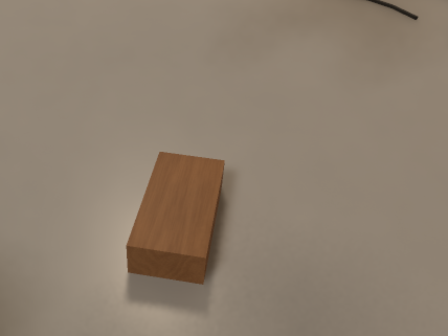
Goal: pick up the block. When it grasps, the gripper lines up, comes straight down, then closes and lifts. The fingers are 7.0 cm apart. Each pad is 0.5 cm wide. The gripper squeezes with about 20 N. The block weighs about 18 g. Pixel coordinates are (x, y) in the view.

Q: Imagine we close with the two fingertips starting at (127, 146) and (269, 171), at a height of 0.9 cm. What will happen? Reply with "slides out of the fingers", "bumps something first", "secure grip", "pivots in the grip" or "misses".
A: misses
